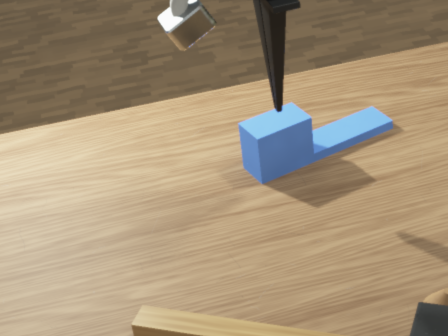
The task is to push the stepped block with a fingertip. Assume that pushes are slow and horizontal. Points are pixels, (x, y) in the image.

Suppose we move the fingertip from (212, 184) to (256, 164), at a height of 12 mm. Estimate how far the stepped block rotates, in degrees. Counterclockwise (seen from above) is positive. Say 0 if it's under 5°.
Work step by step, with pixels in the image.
In the image, it goes mostly right.
The center of mass is at (293, 140). Projected to the push's height, it's at (293, 148).
The push's line passes through the center of mass.
Pushing right, through the center of mass, slides it with almost no turn.
Answer: 0
